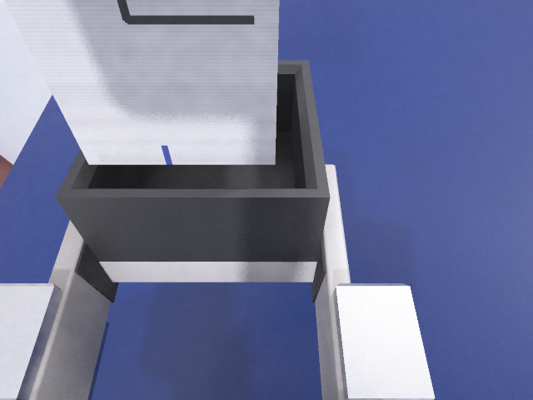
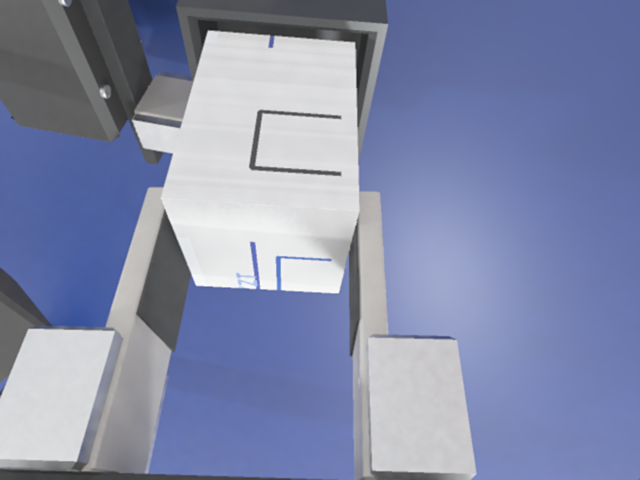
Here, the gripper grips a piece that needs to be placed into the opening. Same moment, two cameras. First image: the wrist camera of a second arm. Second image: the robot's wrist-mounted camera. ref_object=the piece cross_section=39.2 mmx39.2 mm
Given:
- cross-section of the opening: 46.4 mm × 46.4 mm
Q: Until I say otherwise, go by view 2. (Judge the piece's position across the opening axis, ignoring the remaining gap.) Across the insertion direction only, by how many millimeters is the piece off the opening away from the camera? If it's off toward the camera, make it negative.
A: -3.0 mm

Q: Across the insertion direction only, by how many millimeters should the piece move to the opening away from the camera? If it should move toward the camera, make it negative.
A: +3.0 mm

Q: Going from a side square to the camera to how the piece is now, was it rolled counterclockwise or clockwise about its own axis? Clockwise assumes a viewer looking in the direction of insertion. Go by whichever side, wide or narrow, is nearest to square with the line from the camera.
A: counterclockwise

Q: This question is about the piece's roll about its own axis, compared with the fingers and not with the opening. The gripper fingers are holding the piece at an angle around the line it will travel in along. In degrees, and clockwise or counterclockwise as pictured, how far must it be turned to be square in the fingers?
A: 4 degrees, counterclockwise

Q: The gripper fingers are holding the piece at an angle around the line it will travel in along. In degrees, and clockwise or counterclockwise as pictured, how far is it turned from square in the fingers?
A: 4 degrees, clockwise
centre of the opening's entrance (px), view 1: (207, 115)
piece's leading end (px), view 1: (194, 110)
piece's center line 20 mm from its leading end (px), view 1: (179, 27)
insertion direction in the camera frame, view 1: [0.00, 0.66, 0.75]
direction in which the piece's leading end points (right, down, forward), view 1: [0.00, 0.66, 0.75]
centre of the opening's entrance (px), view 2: (283, 100)
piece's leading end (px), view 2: (282, 96)
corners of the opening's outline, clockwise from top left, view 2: (195, 23), (369, 38), (347, 156), (218, 147)
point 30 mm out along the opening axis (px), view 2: (275, 173)
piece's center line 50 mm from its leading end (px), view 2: (267, 233)
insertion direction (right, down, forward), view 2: [0.03, -0.85, 0.53]
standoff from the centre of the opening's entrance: 1.6 mm
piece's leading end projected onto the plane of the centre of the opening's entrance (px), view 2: (282, 92)
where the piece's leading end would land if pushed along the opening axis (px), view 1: (195, 115)

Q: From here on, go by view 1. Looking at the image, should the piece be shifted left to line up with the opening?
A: No

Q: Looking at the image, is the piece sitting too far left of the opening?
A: Yes
